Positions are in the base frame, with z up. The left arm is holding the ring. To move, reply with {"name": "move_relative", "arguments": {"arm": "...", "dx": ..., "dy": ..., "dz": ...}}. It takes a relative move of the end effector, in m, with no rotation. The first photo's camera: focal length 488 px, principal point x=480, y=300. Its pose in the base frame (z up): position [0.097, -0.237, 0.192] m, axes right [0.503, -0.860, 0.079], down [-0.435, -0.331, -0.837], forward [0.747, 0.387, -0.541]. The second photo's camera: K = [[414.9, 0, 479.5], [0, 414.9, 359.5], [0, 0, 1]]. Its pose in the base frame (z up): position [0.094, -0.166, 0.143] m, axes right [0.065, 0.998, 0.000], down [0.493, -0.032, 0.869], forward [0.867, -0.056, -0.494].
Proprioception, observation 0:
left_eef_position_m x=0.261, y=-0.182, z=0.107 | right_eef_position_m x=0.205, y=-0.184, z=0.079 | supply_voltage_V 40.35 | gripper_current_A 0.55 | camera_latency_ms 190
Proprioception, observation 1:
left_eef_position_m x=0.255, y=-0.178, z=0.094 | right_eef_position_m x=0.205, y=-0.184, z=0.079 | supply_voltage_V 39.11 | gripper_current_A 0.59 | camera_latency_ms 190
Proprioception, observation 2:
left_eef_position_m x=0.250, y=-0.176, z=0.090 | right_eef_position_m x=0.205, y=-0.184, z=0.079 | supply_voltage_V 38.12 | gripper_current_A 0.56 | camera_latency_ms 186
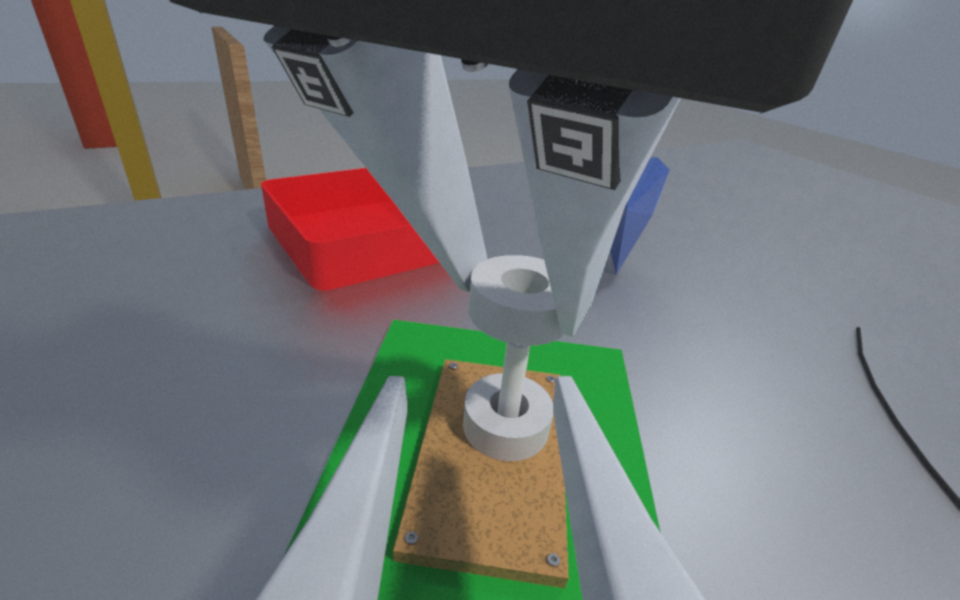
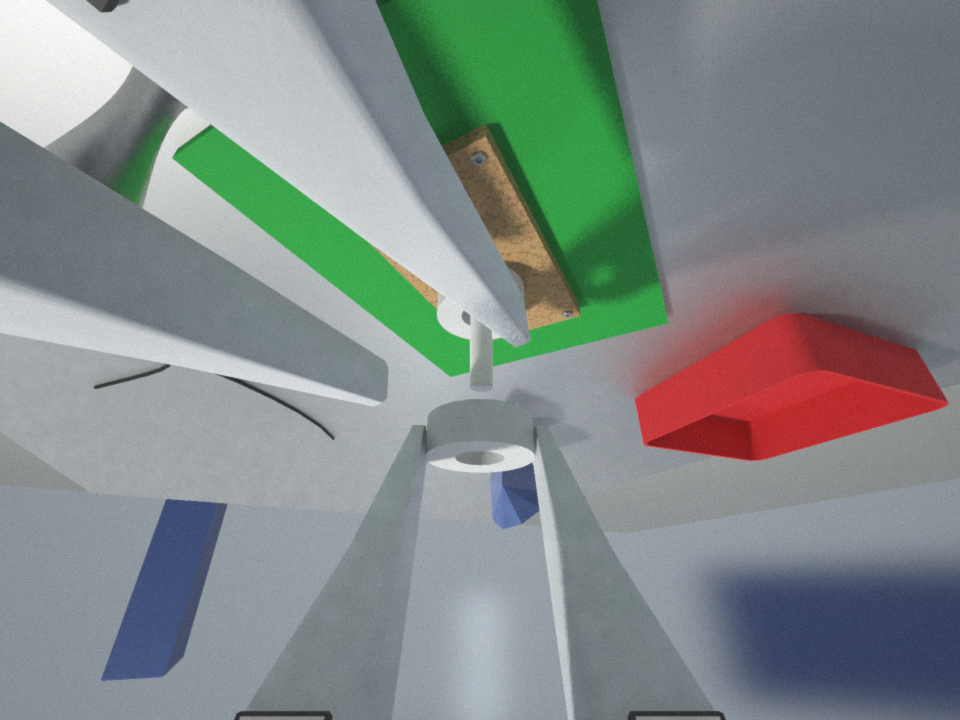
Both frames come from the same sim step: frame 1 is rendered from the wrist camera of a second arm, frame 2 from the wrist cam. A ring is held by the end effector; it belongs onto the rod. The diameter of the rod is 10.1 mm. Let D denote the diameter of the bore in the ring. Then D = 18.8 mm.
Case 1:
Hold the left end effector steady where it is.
{"name": "move_relative", "arguments": {"arm": "left", "dx": 0.000, "dy": 0.000, "dz": 0.000}}
